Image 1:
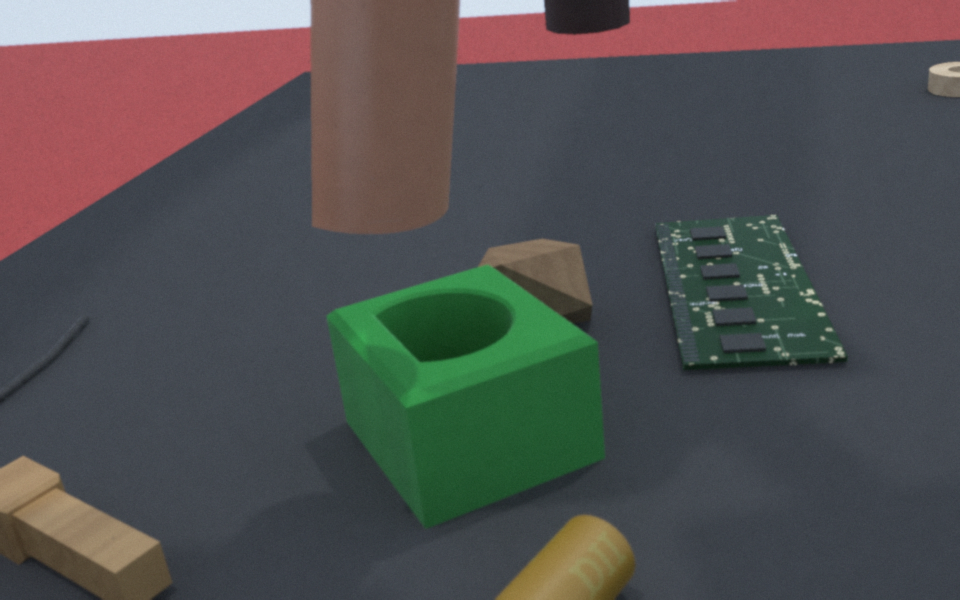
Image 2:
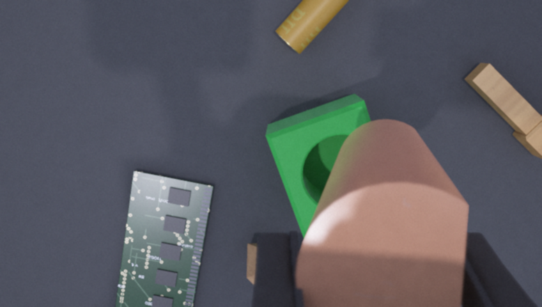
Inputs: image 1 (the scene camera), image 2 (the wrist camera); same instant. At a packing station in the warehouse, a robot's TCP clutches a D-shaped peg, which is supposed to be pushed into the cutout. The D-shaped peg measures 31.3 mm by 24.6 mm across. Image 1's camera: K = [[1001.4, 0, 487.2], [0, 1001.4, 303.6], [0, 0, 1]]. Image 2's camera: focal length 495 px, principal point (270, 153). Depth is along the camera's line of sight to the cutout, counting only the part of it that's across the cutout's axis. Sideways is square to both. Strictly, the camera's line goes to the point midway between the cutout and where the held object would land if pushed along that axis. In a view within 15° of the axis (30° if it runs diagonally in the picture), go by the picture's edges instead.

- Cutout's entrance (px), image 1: (436, 322)
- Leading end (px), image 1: (364, 200)
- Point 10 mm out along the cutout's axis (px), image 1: (430, 279)
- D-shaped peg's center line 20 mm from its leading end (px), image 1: (366, 93)
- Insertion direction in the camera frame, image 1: [0.10, 0.89, 0.43]
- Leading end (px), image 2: (384, 165)
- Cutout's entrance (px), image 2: (342, 173)
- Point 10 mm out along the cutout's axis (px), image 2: (345, 180)
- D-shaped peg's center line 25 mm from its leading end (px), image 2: (386, 182)
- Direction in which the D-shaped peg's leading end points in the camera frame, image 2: [0.20, -0.16, 0.97]
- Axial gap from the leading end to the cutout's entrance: 32.9 mm
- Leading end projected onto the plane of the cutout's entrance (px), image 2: (368, 146)
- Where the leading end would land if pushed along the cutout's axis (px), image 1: (390, 355)
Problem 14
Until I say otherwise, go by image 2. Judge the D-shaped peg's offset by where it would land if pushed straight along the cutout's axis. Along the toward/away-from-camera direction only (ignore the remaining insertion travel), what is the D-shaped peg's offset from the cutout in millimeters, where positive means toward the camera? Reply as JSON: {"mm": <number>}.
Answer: {"mm": 4.2}
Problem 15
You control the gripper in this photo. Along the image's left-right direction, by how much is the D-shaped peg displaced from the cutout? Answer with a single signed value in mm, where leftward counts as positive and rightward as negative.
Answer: -14.6 mm
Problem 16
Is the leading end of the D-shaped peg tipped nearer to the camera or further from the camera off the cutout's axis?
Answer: Further
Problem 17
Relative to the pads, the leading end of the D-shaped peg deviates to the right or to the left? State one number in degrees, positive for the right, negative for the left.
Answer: 12
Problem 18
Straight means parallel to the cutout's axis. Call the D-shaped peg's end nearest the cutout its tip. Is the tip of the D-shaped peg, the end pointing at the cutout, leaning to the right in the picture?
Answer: Yes
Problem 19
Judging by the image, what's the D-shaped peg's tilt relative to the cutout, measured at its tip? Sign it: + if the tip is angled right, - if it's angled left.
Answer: 7°
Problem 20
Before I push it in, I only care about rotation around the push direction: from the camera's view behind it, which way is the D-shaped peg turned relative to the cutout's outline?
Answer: Clockwise
